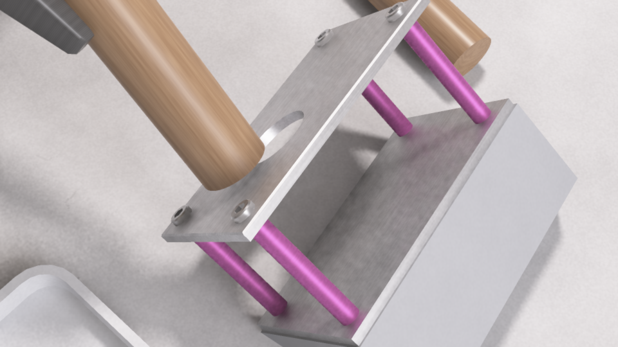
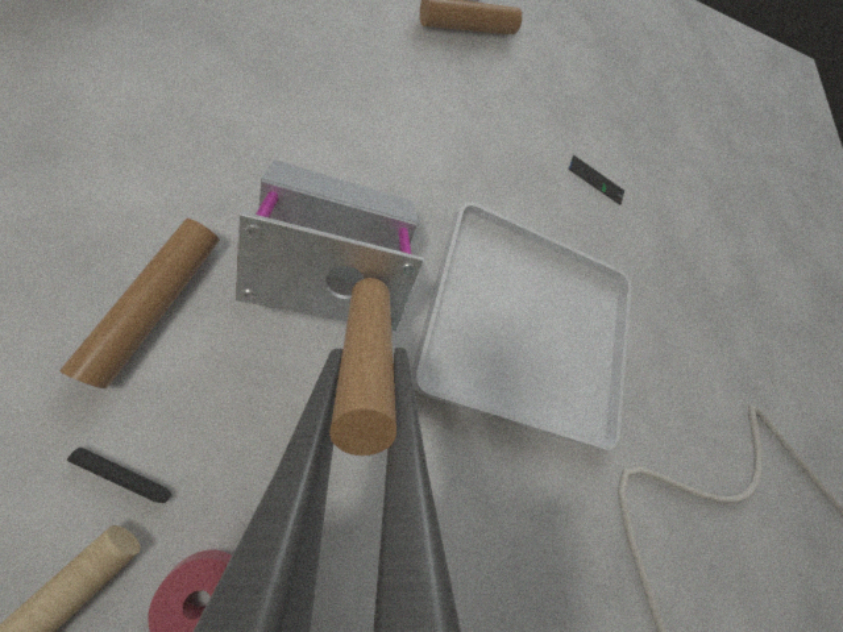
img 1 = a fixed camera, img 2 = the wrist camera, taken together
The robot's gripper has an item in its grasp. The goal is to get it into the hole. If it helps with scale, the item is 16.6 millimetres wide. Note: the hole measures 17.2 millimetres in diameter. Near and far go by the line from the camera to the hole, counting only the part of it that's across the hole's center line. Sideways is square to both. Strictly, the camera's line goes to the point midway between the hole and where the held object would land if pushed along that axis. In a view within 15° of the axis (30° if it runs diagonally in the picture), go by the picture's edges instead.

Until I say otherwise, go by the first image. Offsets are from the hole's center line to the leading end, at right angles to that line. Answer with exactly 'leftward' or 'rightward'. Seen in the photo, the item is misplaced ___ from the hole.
leftward
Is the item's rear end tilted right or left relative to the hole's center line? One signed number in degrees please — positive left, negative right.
-6.6
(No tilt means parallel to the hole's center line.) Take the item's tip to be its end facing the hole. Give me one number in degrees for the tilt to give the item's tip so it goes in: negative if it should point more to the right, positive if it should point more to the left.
-6.6°
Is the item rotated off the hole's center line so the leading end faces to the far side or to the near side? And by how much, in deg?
7.0 degrees to the far side
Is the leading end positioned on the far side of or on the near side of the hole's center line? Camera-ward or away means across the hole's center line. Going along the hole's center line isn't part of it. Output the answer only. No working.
Near side
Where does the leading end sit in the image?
(234, 165)
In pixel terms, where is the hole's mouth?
(275, 137)
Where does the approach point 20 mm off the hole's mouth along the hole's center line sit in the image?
(216, 75)
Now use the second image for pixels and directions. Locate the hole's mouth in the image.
(345, 282)
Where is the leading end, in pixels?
(370, 295)
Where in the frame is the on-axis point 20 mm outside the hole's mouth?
(342, 311)
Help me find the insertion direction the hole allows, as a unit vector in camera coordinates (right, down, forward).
[-0.10, -0.63, 0.77]
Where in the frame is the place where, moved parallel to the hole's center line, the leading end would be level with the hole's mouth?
(370, 291)
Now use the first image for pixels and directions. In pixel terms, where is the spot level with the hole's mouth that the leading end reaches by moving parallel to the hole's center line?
(243, 174)
